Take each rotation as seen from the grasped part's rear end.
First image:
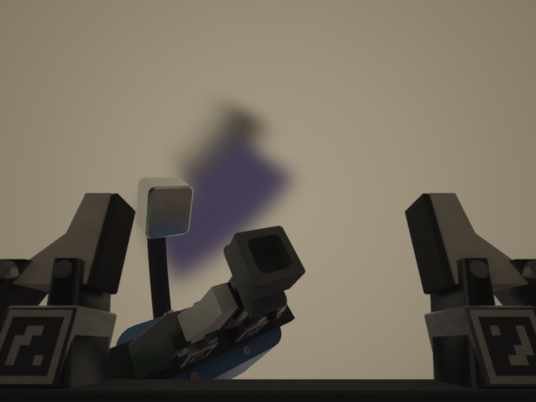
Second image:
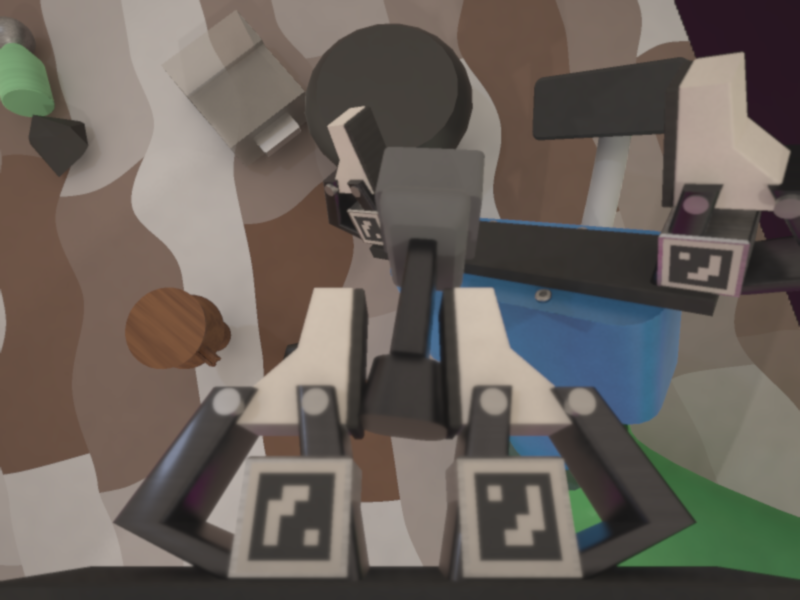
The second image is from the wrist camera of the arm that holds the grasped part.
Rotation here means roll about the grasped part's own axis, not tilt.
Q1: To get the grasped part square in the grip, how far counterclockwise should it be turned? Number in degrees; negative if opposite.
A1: -4
